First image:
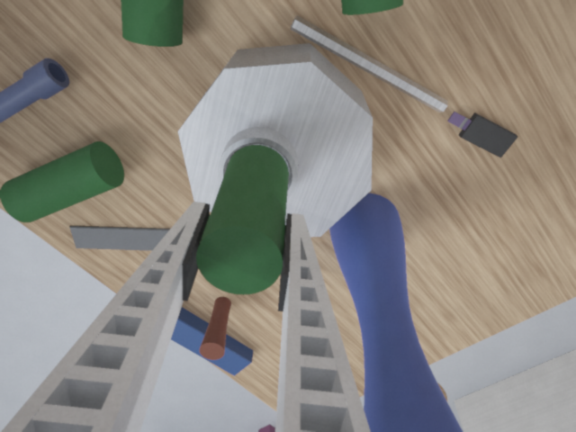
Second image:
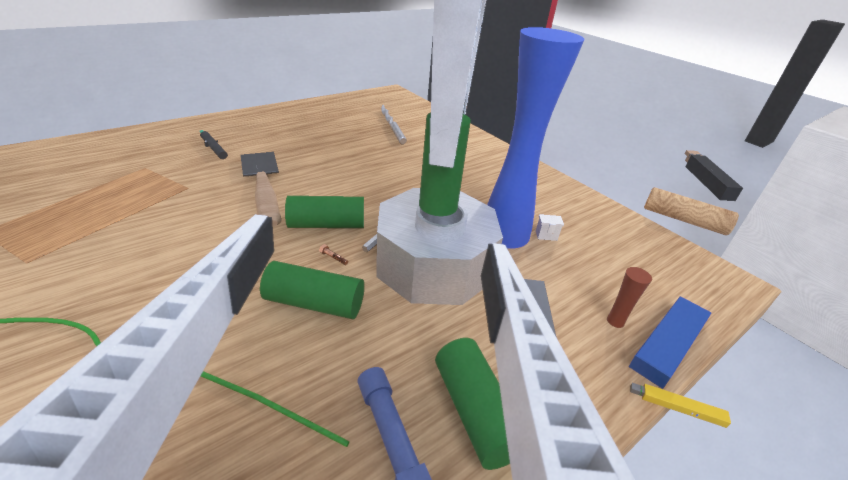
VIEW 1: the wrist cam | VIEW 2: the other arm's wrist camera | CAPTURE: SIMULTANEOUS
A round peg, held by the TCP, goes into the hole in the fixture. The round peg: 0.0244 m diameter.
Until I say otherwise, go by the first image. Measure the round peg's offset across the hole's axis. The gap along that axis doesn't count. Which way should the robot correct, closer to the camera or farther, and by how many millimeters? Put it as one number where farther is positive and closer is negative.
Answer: +2.9 mm

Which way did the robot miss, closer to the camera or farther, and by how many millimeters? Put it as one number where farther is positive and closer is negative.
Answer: -2.9 mm

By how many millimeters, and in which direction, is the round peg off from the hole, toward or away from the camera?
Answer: 2.9 mm toward the camera
